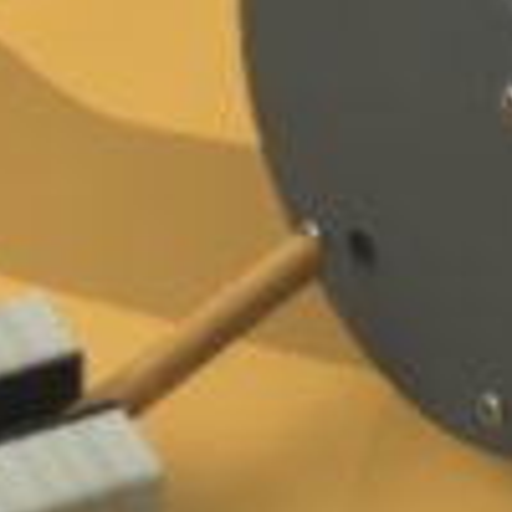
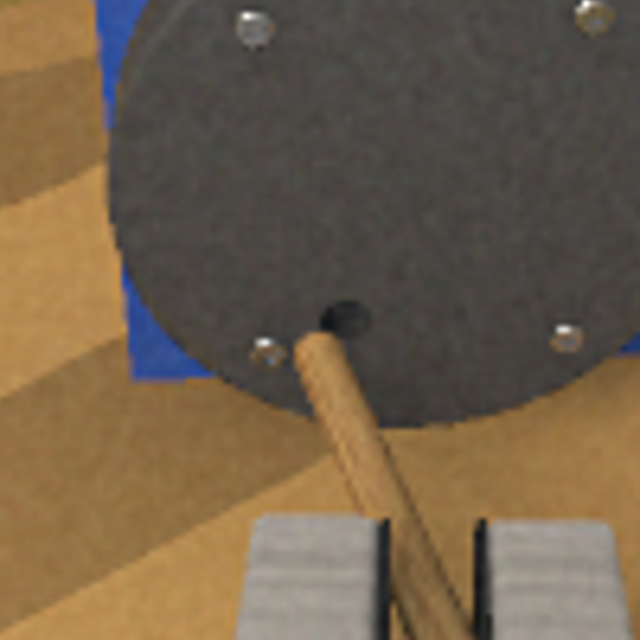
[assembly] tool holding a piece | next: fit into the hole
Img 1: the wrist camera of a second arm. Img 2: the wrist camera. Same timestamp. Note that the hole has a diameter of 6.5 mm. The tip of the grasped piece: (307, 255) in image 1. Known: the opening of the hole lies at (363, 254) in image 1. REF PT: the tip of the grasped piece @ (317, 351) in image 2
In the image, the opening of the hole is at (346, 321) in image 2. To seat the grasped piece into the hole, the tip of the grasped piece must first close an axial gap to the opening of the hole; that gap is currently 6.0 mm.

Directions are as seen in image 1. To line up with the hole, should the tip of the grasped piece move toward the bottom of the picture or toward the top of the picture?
down
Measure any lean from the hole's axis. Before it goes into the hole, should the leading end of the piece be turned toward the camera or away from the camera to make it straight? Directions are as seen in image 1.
toward
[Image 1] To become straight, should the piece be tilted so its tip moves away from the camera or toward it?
It should be tilted so its tip moves toward the camera.
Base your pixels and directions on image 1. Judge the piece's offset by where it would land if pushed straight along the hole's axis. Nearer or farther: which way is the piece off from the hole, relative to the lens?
Farther
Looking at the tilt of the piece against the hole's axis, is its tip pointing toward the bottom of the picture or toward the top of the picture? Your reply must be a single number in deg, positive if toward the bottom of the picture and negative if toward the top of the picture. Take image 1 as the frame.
-9
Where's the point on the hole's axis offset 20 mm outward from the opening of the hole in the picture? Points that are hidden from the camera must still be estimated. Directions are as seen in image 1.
(233, 319)
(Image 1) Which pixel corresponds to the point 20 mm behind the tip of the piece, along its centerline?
(198, 339)
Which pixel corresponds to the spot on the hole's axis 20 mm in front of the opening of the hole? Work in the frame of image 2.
(358, 427)
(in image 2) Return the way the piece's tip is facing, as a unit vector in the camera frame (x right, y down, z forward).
[-0.30, -0.47, 0.83]
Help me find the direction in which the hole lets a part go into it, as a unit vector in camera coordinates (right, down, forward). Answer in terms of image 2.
[-0.09, -0.48, 0.87]
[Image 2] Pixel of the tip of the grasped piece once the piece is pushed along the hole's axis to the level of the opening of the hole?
(314, 321)
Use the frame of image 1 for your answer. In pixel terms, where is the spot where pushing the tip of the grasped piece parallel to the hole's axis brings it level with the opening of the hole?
(345, 236)
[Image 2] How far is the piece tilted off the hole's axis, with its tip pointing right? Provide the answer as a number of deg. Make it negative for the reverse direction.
-12
